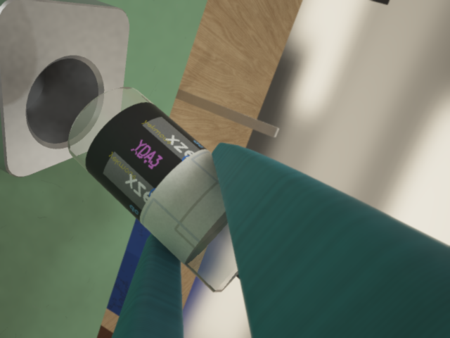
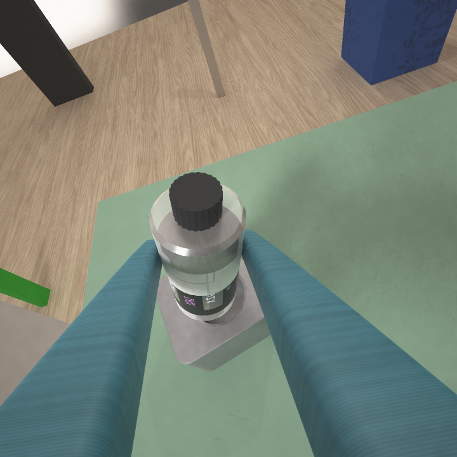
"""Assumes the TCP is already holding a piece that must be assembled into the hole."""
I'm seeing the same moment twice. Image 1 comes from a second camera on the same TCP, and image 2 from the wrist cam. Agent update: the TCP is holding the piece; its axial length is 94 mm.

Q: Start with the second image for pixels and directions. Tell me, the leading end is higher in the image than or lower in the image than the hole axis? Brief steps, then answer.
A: Leading end at (205, 290), hole at (216, 294)
Gap along the axis ≈ 26.2 mm
Pushed straight in, it lands at (217, 303)
Its miss has a component of 8.8 px down in the image
Scale that way ≈ 1.36 px/mm
Offset = 8.8 / 1.36 = 6.5 mm
Answer: Lower
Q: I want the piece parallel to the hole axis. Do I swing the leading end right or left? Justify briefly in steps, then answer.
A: Leading end at (205, 290)
50 mm back along its center line: (201, 252)
If it were straight, that would be at (173, 257)
The difference has a component of 26.7 px right
At about 1.9 px/mm, that's 26.7 / 1.9 = 14.1 mm
Its tail end leans asin(14.1 / 50) = 16° that way, so its leading end points left
Answer: Right
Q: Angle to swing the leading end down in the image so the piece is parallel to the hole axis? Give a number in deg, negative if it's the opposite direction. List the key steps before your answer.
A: Leading end at (205, 290)
50 mm back along its center line: (201, 252)
If it were straight, that would be at (173, 257)
The difference has a component of 3.4 px up in the image
At about 1.82 px/mm, that's 3.4 / 1.82 = 1.9 mm
Its tail end leans asin(1.9 / 50) = 2° that way, so its leading end points down in the image
Answer: -2
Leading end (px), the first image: (105, 122)
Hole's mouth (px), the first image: (69, 104)
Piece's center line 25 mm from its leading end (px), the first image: (146, 159)
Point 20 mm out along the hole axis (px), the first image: (103, 119)
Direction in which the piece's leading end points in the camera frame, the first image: [-0.75, -0.64, 0.20]
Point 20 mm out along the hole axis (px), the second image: (208, 284)
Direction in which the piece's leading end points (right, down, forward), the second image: [-0.02, 0.60, 0.80]
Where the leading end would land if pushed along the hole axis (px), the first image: (59, 101)
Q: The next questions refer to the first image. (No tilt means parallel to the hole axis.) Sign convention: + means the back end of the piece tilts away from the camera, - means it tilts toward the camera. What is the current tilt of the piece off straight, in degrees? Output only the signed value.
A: +3
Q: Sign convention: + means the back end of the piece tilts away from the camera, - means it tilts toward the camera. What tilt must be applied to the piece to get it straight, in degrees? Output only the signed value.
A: -3
